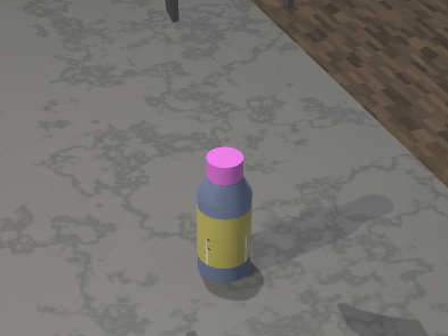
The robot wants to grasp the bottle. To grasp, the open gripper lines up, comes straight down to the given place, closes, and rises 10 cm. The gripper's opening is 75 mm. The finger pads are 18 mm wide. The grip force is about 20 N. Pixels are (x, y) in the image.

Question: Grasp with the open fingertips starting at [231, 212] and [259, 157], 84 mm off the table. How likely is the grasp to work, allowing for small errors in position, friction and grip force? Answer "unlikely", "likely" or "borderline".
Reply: borderline
